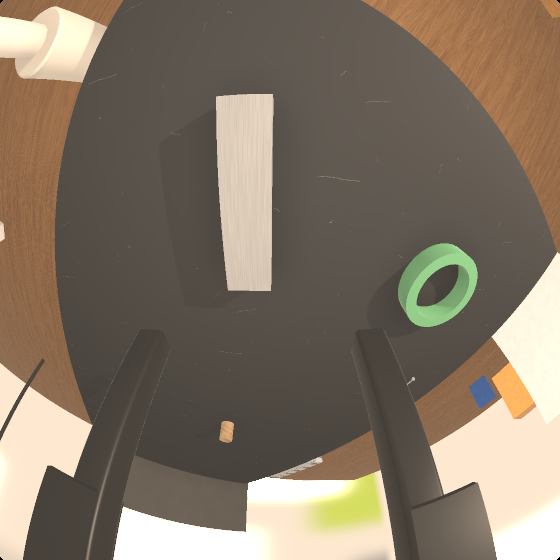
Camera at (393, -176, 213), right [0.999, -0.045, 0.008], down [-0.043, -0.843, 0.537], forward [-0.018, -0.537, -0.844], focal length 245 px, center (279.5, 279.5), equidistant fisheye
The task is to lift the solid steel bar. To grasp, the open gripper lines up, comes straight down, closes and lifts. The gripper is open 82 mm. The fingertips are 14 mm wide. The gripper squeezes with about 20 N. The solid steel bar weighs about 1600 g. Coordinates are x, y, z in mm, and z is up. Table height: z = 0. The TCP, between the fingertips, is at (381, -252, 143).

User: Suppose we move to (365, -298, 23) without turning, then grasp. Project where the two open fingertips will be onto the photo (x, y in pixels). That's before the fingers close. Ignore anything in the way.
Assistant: (211, 282) and (297, 281)

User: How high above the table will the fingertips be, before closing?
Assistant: 23 mm

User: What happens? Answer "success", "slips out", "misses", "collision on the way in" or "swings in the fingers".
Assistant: swings in the fingers

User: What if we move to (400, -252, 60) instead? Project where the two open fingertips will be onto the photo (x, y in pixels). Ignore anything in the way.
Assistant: (234, 254) and (349, 253)

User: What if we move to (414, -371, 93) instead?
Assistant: (266, 389) and (355, 385)

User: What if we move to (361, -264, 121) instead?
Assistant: (157, 326) and (303, 328)

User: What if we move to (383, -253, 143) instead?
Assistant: (171, 342) and (357, 341)
